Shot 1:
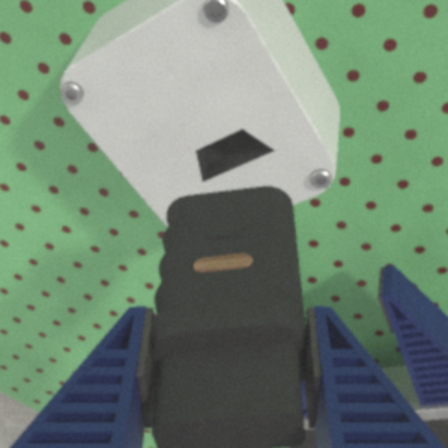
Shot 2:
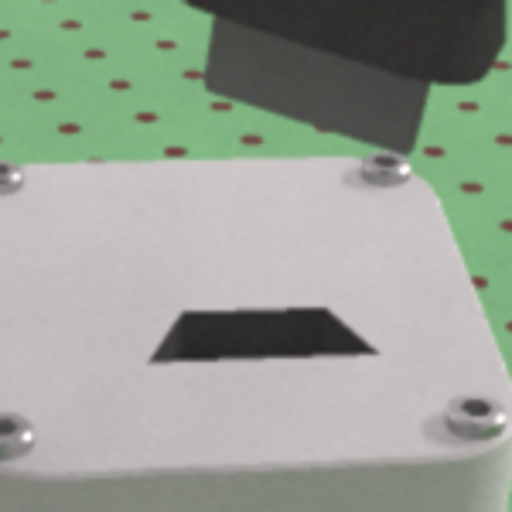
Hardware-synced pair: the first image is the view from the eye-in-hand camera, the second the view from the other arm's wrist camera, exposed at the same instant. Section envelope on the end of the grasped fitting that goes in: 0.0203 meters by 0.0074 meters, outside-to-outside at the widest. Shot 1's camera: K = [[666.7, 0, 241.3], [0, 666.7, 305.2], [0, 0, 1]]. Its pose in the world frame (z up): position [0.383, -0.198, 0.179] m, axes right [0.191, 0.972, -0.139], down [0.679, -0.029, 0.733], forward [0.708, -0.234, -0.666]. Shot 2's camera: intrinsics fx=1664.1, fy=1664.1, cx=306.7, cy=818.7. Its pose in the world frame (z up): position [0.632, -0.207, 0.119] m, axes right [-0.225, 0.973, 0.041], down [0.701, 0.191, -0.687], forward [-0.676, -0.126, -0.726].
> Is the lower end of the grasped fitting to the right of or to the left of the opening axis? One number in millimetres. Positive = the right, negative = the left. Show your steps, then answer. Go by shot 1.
Leading end at x=232, y=206, opening at x=228, y=153
Gap along the axis ≈ 23.5 mm
Pushed straight in, it lands at x=245, y=151
Its miss has a component of 16.2 px to the right
Scale that way ≈ 3.72 px/mm
Offset = 16.2 / 3.72 = 4.4 mm
=> 4.4
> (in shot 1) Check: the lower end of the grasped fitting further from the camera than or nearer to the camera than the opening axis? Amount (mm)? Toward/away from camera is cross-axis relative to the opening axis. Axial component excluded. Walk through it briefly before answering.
Shot 1: leading end at x=232, y=206, opening at x=228, y=153
Shot 2: leading end at x=316, y=111, opening at x=259, y=333
Let g be the gap along the axis, d the offset away from shot 1's camera, and s the offset to the right in shot 1
s ≈ 4.4 mm
In shot 1 it looks 11.9 mm out along the axis: 0.59 g + 0.81 d - 0.02 s = 11.9
In shot 2 it looks 19.9 mm out along the axis: 0.86 g - 0.41 d - 0.3 s = 19.9
Solving: g = 23.6 mm, d = -2.4 mm
=> nearer, 2.4 mm
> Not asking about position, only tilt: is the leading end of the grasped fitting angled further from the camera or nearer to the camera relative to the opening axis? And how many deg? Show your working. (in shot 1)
If it were straight, the grasped fitting would be seen about 40° from end-on
It's seen about 34° from end-on
Its rear end leans 40 - 34 = 6° nearer to the camera, so its leading end points further from the camera
=> further, 6 deg
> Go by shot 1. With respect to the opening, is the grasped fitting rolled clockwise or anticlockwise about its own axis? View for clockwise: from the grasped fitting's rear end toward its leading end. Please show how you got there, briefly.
Across its leading end, its midline runs from x=195, y=211 to x=270, y=202
Matched to the opening, that would run from x=201, y=222 to x=265, y=189
So it's rolled about 23° clockwise
=> clockwise
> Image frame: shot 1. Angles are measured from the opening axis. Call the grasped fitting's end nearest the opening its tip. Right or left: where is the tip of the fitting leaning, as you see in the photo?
left
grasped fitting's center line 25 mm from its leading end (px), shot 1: x=231, y=272
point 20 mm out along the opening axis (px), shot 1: x=216, y=200
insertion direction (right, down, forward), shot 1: [0.14, -0.73, 0.67]
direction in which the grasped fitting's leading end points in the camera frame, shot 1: [0.00, -0.68, 0.73]
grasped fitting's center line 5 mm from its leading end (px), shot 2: x=328, y=56
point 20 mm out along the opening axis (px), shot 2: x=263, y=142
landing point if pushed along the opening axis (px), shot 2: x=306, y=339
